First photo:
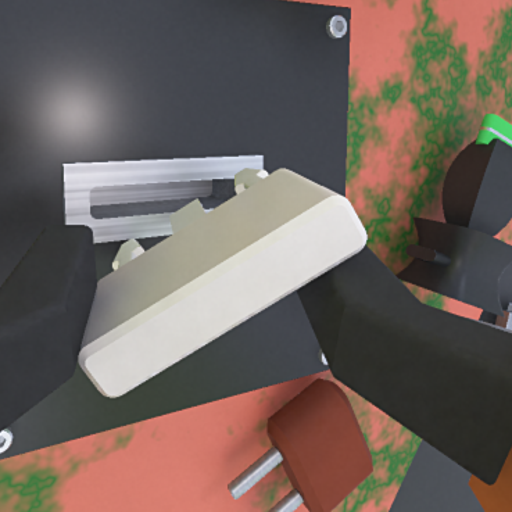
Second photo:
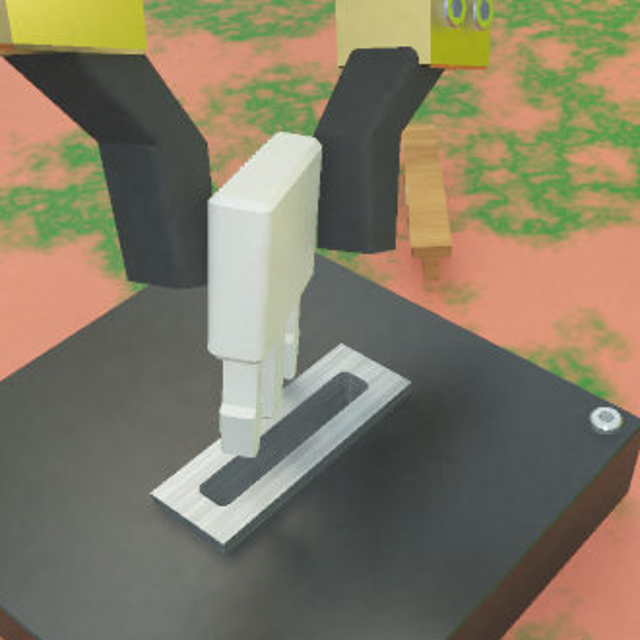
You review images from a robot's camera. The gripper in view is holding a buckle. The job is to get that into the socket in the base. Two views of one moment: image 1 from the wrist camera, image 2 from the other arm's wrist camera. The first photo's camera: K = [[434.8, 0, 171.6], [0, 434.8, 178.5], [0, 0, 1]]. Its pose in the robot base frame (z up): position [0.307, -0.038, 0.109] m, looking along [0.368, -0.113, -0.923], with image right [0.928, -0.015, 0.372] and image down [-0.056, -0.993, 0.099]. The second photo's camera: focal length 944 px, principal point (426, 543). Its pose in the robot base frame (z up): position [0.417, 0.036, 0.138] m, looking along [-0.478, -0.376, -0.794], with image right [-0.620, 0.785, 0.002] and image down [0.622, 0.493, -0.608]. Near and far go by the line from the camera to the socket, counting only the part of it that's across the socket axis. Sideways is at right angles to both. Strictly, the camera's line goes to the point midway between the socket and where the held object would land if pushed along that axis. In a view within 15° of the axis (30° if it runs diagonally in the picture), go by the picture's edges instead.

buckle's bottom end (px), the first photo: (189, 216)
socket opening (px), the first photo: (172, 197)
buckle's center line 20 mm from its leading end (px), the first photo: (202, 248)
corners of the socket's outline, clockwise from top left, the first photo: (89, 187), (245, 177), (244, 205), (90, 220)
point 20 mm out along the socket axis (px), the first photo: (214, 212)
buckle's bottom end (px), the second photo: (261, 408)
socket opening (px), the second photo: (287, 434)
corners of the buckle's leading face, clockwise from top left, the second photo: (267, 366), (296, 371), (254, 458), (220, 452)
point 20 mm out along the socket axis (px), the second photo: (272, 344)
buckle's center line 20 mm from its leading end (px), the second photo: (266, 294)
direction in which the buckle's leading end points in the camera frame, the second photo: [-0.14, 0.80, 0.58]
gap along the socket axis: 5.3 mm
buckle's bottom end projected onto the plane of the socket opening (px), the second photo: (265, 430)
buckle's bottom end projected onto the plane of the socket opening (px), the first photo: (179, 212)
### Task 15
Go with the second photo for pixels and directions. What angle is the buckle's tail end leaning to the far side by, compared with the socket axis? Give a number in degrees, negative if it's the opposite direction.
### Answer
14.8
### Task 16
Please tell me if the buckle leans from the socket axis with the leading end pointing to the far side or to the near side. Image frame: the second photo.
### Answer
near side
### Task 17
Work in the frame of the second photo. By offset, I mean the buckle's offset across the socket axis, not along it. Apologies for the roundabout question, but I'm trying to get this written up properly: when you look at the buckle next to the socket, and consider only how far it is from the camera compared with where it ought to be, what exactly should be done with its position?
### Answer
Move it closer to the camera
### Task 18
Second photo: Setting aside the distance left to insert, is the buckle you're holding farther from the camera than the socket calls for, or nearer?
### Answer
Farther
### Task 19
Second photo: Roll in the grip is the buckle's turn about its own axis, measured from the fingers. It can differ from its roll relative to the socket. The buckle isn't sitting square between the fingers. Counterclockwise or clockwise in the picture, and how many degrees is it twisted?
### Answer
Counterclockwise, 31.9°
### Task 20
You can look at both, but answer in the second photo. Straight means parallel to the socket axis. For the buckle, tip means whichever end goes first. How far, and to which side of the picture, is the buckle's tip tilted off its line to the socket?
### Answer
11.4° to the left
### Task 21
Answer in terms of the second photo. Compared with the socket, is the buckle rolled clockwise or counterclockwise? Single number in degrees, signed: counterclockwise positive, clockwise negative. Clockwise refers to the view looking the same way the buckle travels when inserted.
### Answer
31.9
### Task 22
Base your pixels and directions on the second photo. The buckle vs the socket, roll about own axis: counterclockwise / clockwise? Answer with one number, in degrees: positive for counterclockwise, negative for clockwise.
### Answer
31.9
